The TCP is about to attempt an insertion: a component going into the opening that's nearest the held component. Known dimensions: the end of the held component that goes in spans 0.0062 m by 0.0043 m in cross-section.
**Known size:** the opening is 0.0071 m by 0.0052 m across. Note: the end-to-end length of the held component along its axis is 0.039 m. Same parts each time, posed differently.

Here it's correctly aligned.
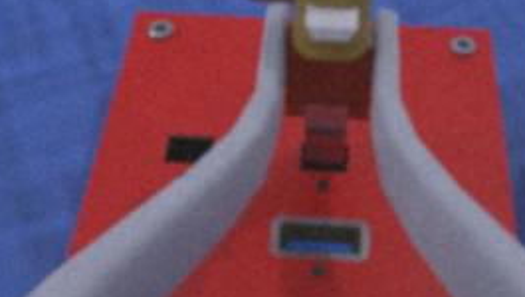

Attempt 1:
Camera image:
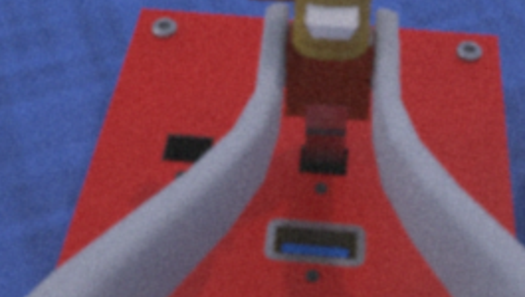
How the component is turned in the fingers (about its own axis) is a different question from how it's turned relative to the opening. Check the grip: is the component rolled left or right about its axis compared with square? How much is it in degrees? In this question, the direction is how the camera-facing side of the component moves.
0 degrees

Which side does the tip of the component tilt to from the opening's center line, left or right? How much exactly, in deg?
0 degrees

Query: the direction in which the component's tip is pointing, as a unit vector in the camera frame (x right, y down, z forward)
[-0.03, 0.73, 0.68]

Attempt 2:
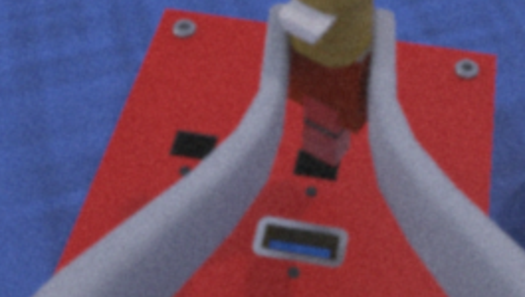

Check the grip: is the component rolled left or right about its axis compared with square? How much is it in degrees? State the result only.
31 degrees left

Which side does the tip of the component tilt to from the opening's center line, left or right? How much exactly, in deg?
0 degrees

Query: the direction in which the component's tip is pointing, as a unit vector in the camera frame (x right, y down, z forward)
[-0.02, 0.70, 0.72]

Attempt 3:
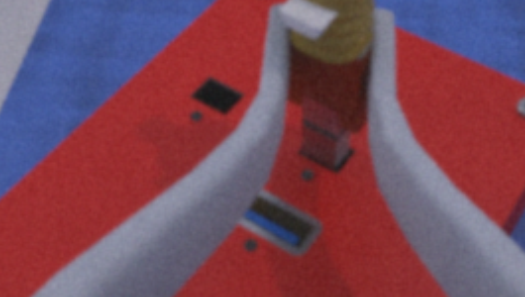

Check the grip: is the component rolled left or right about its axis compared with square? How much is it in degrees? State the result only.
30 degrees left

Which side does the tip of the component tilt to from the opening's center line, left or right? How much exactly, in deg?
0 degrees

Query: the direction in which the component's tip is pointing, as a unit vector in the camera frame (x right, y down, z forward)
[-0.03, 0.72, 0.69]
